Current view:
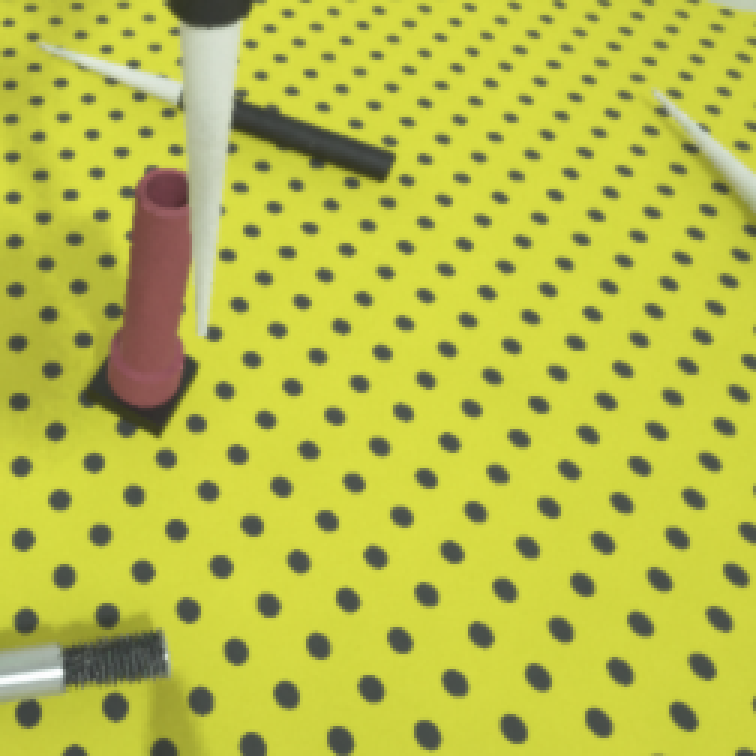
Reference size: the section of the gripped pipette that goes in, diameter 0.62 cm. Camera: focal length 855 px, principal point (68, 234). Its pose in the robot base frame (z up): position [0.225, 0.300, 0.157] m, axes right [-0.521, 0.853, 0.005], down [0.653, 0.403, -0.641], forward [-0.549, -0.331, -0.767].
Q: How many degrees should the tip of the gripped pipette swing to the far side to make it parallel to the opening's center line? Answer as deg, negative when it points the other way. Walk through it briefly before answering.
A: If it were straight, the gripped pipette would be seen about 34° from end-on
It's seen about 44° from end-on
Its back end leans 44 - 34 = 10° to the far side, so its tip points to the near side
=> 10
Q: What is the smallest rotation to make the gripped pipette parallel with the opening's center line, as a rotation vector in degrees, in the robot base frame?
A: [-10, 7, 0]
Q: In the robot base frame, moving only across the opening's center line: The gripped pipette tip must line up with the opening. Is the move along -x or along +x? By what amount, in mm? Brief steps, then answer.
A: Move right ≈ -7.9 mm, along [-0.32, 0.95, 0.00]
Move to the far side ≈ 26.4 mm, along [-0.95, -0.32, 0.00]
x: -7.9 × -0.32 + 26.4 × -0.95 = -22.6 mm
=> -x, 22.6 mm
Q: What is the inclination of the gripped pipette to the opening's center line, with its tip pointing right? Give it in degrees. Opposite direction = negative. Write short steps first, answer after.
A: Tip at (201, 333)
30 mm back along its center line: (206, 141)
If it were straight, that would be at (237, 175)
The difference has a component of 35.1 px left
At about 9.44 px/mm, that's 35.1 / 9.44 = 3.7 mm
Its back end leans asin(3.7 / 30) = 7° that way, so its tip points right
=> 7
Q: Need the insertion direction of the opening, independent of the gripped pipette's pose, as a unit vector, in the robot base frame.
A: [0.00, 0.00, -1.00]
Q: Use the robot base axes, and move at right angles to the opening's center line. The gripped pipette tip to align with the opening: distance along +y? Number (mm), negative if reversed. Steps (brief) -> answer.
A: Move right ≈ -7.9 mm, along [-0.32, 0.95, 0.00]
Move to the far side ≈ 26.4 mm, along [-0.95, -0.32, 0.00]
y: -7.9 × 0.95 + 26.4 × -0.32 = -16.0 mm
=> -16.0
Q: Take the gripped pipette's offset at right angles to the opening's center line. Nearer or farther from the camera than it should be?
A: nearer
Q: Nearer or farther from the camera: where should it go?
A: farther
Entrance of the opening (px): (169, 190)
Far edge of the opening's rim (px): (173, 173)
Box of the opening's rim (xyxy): [145, 172, 194, 208]
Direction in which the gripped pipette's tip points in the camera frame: [0.08, 0.77, 0.63]
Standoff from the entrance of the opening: 2.1 mm
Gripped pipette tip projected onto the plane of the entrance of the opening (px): (199, 341)
